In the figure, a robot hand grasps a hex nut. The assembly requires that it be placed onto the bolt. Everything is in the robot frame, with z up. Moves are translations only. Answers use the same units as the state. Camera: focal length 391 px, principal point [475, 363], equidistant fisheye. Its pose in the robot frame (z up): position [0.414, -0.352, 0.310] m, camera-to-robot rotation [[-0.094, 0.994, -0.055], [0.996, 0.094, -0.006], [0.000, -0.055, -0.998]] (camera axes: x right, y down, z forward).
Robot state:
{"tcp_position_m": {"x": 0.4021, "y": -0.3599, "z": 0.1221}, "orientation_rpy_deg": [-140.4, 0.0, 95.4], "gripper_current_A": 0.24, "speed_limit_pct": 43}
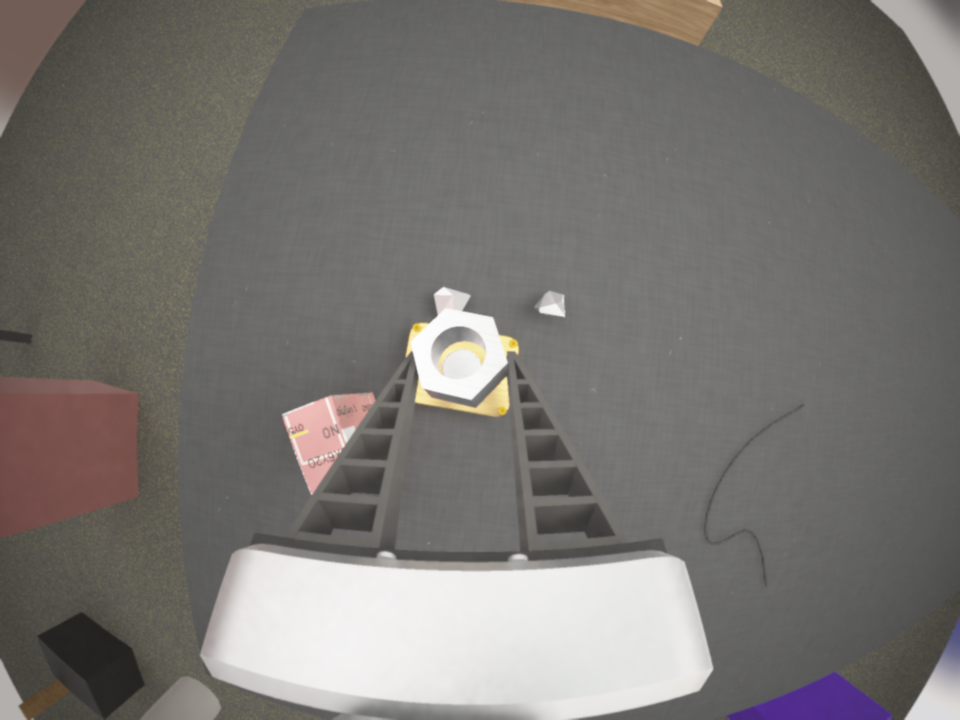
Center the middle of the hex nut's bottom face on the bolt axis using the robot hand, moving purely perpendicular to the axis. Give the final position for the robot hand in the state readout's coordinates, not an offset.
{"x": 0.4024, "y": -0.3625, "z": 0.1221}
